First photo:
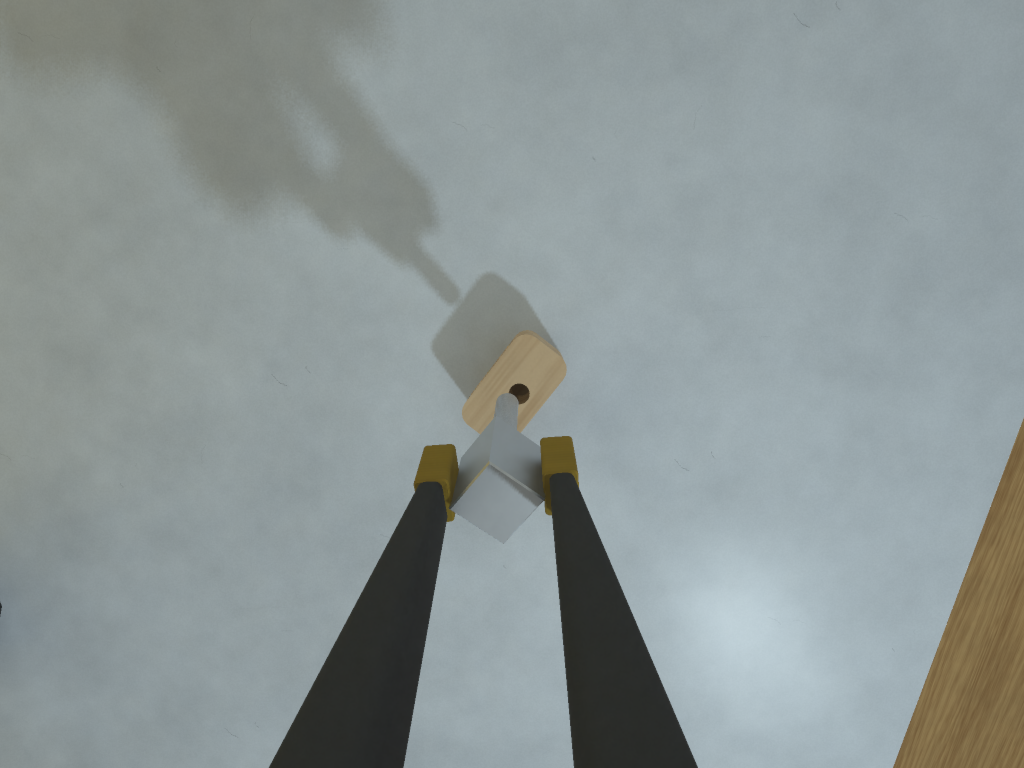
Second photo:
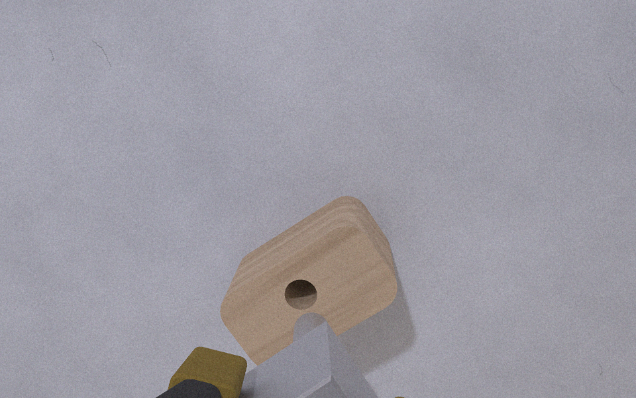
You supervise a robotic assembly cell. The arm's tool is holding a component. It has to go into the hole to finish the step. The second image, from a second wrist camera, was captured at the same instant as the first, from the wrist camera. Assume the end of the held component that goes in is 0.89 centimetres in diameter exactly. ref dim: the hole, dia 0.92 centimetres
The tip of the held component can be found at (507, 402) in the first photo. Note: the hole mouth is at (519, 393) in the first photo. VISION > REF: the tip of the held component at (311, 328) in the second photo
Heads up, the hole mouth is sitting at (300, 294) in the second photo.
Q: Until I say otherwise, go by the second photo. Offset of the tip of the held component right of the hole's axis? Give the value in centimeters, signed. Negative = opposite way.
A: 0.4

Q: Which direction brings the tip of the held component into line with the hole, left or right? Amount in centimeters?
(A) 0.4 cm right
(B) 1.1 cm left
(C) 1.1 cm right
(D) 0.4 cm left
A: D

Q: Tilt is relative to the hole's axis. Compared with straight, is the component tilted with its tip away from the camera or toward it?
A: It's tilted with its tip away from the camera.

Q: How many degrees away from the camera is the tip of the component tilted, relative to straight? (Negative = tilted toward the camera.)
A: 12°

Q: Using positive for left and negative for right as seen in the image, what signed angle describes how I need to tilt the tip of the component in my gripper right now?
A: -2°

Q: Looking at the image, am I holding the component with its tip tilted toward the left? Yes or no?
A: Yes
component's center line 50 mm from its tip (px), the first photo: (500, 464)
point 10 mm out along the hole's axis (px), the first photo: (518, 398)
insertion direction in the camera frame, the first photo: [0.04, -0.16, 0.99]
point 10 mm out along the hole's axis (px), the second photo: (298, 310)
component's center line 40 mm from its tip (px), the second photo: (311, 385)
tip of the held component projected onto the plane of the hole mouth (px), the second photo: (315, 298)
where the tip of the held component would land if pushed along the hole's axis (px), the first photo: (509, 394)

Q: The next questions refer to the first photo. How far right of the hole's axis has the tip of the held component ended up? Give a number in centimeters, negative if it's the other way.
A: -0.4

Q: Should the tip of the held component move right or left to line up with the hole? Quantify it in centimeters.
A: right, 0.4 cm
